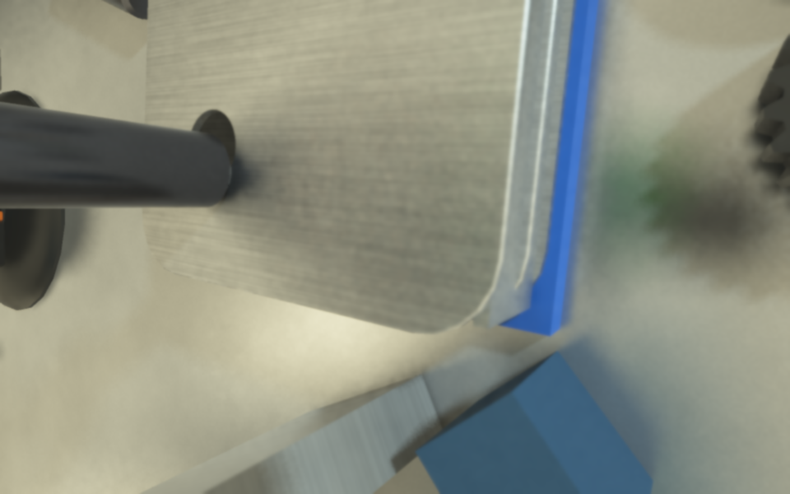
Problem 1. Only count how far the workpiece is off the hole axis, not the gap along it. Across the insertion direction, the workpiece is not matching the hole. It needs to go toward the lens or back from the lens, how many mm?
Back from the lens, 1.6 mm.
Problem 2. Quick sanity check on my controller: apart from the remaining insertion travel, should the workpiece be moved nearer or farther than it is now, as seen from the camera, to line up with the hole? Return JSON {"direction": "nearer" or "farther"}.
{"direction": "farther"}
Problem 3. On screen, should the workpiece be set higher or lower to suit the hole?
higher
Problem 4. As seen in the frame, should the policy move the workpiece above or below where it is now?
Above
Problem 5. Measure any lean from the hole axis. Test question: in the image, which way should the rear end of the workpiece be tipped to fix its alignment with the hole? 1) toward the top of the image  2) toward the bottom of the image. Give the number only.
1
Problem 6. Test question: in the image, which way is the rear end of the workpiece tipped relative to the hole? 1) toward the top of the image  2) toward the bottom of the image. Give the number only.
2
